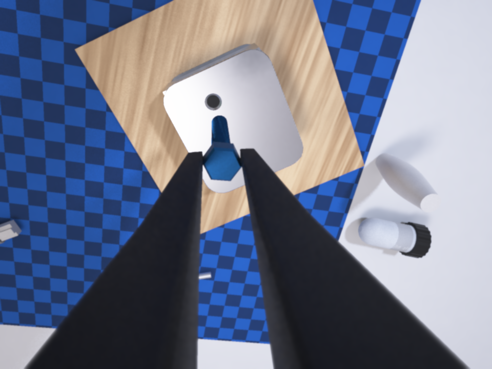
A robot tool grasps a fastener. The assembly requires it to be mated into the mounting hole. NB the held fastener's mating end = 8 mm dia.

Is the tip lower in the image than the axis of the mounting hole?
No
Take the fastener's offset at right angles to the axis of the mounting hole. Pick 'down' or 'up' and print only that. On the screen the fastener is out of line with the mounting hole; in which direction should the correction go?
down
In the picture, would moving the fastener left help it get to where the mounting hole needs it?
Yes
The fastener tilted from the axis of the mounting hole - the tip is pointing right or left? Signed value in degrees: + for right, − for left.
0
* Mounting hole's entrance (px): (213, 102)
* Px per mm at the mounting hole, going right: 1.6
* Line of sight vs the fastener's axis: 16°
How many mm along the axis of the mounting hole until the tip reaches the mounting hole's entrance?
Unclear from nearly end-on: probably 53 to 79 mm. A side view would settle it.
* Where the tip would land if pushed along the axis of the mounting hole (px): (217, 95)
